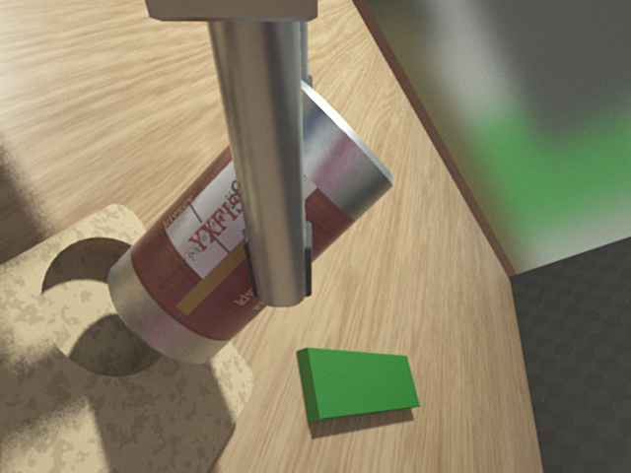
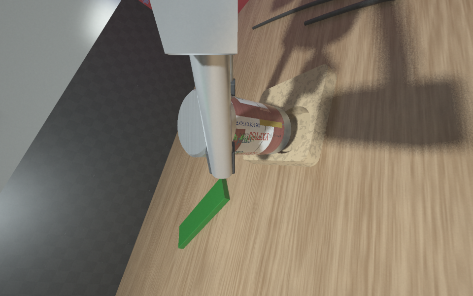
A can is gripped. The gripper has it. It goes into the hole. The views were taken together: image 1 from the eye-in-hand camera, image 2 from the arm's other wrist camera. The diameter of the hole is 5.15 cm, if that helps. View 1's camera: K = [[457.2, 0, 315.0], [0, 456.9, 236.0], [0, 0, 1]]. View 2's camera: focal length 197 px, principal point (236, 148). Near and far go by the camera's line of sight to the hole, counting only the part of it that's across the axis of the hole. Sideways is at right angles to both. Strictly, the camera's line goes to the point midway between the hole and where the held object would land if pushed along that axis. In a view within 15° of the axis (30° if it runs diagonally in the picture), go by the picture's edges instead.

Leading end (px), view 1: (163, 313)
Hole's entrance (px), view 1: (116, 303)
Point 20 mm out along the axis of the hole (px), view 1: (151, 285)
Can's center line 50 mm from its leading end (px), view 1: (259, 217)
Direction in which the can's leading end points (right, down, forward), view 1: [-0.71, 0.68, 0.16]
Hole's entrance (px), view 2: (288, 129)
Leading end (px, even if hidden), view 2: (271, 130)
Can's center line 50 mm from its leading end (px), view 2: (236, 127)
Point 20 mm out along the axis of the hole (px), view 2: (274, 120)
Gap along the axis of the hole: 10.8 mm
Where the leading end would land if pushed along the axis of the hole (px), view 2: (278, 134)
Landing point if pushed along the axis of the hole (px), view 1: (144, 321)
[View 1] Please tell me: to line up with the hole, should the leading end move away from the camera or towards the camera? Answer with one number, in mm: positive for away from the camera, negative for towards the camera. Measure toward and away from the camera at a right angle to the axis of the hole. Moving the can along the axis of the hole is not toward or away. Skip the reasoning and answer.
-7.4
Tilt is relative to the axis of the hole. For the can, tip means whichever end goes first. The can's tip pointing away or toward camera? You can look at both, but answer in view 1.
toward
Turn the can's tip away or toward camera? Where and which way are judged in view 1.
away
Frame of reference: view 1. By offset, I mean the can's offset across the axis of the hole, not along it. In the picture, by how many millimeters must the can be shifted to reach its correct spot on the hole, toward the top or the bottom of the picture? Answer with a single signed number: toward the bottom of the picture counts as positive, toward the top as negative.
-10.5 mm
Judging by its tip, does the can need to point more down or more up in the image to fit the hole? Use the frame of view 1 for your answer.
up
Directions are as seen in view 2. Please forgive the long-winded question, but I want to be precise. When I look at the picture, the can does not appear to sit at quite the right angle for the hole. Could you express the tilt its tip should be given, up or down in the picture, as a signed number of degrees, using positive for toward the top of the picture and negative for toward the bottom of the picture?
-13°
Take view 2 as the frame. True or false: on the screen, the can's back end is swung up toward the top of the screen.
False
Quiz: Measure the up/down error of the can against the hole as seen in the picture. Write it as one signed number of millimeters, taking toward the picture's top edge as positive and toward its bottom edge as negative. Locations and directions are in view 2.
-9.6 mm
